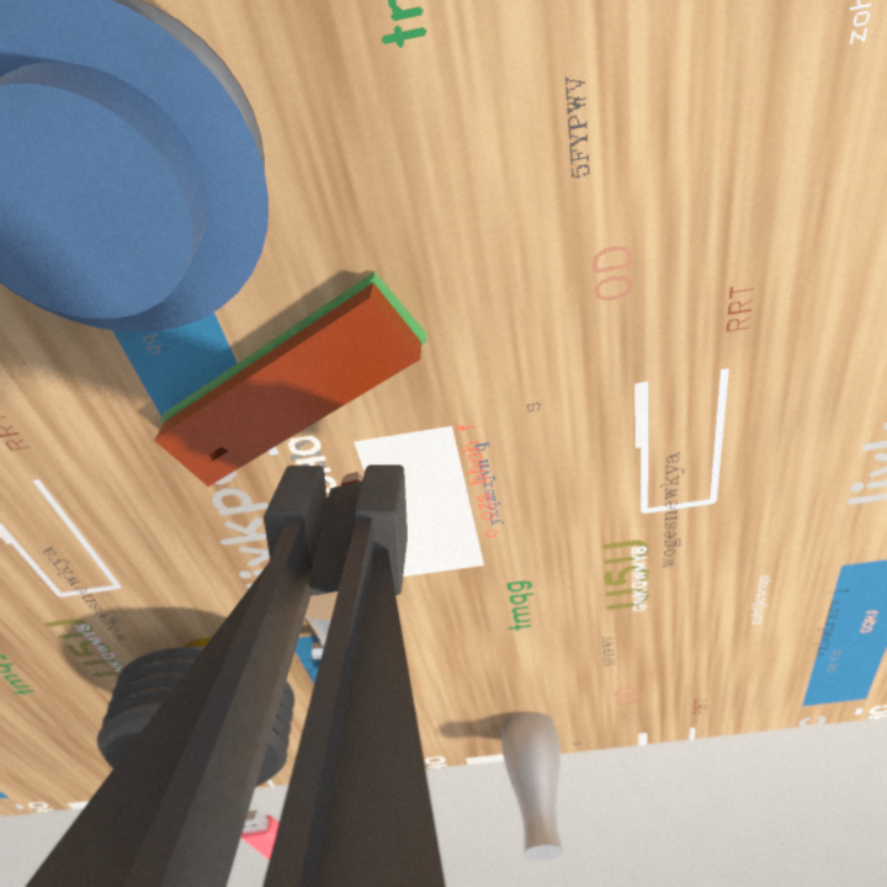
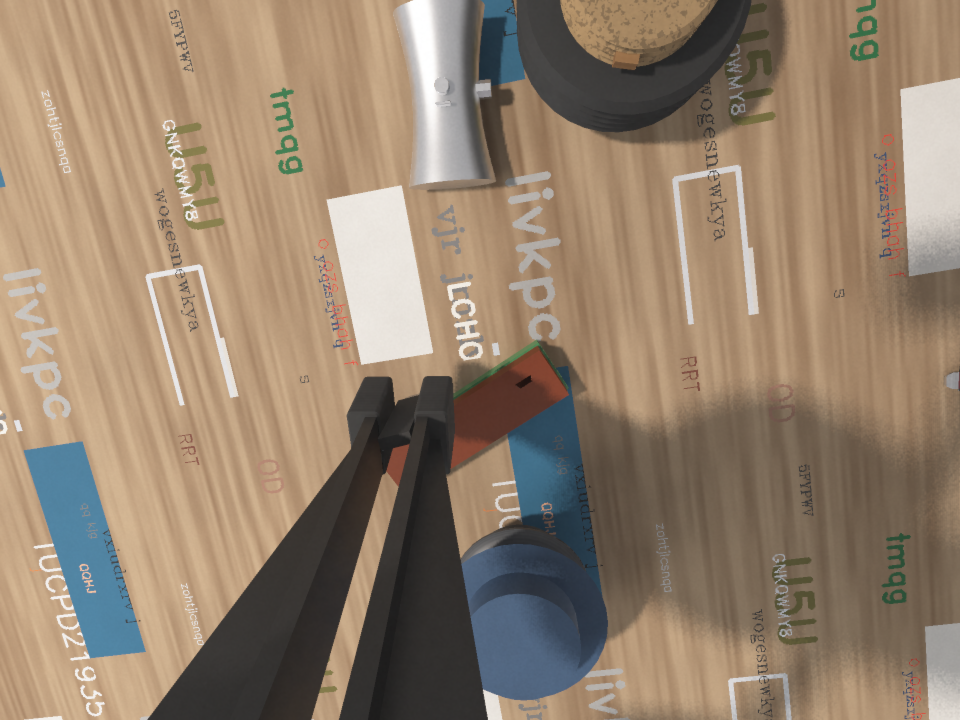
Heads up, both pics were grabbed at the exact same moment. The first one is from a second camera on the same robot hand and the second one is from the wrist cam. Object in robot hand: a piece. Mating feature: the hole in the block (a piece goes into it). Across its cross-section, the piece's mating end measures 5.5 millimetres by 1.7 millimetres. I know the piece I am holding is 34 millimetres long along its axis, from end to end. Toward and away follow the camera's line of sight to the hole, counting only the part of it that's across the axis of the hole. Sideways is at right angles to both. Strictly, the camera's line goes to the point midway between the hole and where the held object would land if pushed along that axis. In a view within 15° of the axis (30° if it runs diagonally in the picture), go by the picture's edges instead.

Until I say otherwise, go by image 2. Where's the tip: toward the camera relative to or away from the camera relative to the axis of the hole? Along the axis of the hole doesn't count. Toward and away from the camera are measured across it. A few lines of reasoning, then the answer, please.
Image 2: tip at (415, 396), hole at (524, 382)
Image 1: tip at (352, 474), hole at (217, 453)
Let g be the gap along the axis, d the offset away from image 2's camera, and s the offset to the right in image 2
s ≈ -33.6 mm
In image 2 it looks -2.1 mm out along the axis: 0.28 g + 0.9 d + 0.33 s = -2.1
In image 1 it looks -6.7 mm out along the axis: 0.67 g - 0.7 d + 0.25 s = -6.7
Solving: g = 9.8 mm, d = 6.9 mm
Answer: away
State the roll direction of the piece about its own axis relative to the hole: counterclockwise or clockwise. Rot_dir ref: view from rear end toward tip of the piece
clockwise
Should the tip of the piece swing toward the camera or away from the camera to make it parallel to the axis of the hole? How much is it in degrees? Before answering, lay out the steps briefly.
Tip at (415, 396)
30 mm back along its center line: (398, 434)
If it were straight, that would be at (398, 431)
The difference has a component of 3.2 px away from the camera
At about 3.66 px/mm, that's 3.2 / 3.66 = 0.9 mm
Its rear end leans asin(0.9 / 30) = 2° that way, so its tip points toward the camera
Answer: away, 2°
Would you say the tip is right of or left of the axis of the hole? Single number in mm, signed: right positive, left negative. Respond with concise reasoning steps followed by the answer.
Tip at (415, 396), hole at (524, 382)
Gap along the axis ≈ 9.8 mm
Pushed straight in, it lands at (419, 387)
Its miss has a component of 102.9 px left
Scale that way ≈ 3.06 px/mm
Offset = 102.9 / 3.06 = 33.6 mm
Answer: -33.6
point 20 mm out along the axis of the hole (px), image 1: (193, 510)
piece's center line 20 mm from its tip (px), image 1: (341, 534)
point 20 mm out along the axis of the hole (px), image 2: (528, 401)
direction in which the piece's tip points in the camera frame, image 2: [0.03, -0.26, 0.97]
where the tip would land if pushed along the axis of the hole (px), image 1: (357, 448)
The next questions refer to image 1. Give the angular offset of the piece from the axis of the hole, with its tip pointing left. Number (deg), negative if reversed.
0
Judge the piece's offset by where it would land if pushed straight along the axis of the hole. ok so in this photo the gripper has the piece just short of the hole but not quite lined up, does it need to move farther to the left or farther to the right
farther to the left
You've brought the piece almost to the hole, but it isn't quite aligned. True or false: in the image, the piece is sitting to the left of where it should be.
False
